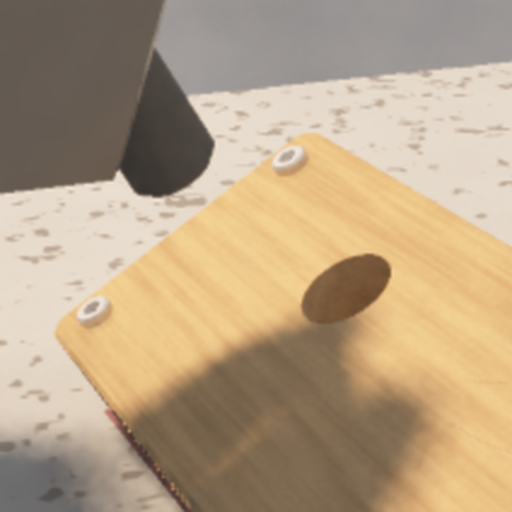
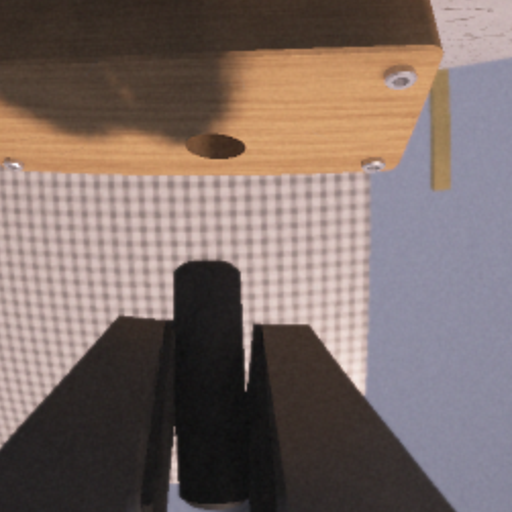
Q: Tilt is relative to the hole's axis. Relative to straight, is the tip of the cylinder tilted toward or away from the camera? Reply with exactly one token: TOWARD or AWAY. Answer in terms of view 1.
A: TOWARD

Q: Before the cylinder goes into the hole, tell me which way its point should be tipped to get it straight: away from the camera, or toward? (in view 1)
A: Away

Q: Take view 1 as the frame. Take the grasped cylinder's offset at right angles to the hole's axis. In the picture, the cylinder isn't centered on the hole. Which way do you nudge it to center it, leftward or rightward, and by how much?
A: Rightward, 7.8 mm

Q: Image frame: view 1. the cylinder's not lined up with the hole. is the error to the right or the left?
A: to the left

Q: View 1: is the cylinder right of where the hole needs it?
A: no
